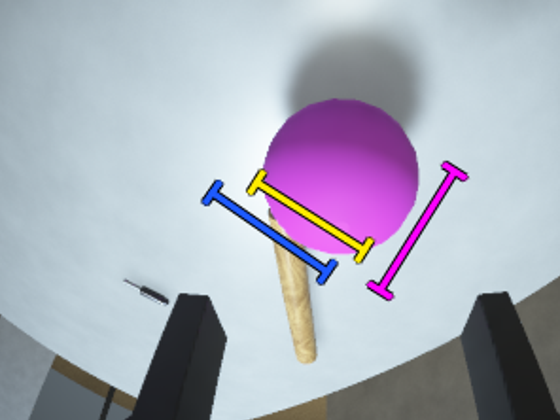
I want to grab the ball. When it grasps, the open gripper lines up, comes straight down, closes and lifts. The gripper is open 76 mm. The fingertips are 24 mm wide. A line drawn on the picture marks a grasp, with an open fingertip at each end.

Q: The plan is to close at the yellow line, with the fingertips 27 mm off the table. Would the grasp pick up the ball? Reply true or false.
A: false
